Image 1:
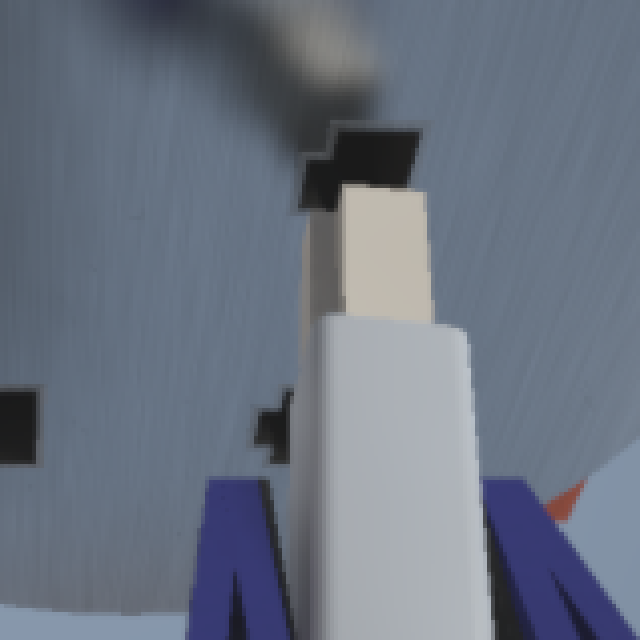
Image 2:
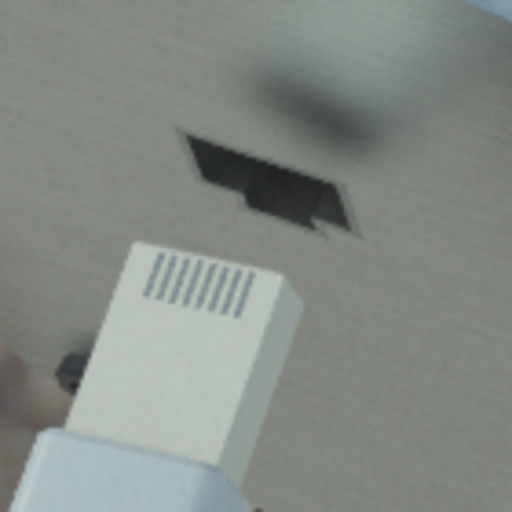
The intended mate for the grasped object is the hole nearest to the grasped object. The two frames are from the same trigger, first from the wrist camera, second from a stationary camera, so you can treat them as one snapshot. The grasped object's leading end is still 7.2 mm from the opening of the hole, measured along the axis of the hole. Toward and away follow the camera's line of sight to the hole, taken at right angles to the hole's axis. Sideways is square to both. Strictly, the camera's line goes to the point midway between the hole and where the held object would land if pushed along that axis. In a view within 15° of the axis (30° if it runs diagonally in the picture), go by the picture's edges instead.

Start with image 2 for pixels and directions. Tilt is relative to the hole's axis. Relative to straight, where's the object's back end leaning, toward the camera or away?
It's leaning away from the camera.

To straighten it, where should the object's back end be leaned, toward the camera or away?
It should be leaned toward the camera.

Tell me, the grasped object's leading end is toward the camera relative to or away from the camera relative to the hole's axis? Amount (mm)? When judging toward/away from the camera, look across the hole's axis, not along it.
1.2 mm away

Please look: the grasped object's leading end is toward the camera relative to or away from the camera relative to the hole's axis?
away

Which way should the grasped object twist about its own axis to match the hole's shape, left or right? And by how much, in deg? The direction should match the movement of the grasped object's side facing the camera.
0.0°

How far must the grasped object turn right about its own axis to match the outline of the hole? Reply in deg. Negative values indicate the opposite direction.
0.0

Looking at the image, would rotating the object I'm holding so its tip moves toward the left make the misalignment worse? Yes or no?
Yes

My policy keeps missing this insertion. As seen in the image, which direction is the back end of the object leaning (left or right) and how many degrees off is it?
Right, 8.9 degrees
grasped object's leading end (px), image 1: (370, 233)
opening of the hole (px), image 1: (367, 185)
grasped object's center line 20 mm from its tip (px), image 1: (376, 421)
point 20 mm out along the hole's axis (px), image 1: (413, 342)
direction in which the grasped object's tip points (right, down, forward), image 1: [0.14, -0.77, 0.62]
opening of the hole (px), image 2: (269, 182)
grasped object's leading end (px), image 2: (220, 270)
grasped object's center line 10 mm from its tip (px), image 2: (173, 400)
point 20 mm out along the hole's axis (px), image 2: (138, 418)
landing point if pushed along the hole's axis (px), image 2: (266, 187)
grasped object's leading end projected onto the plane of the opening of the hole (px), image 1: (355, 181)
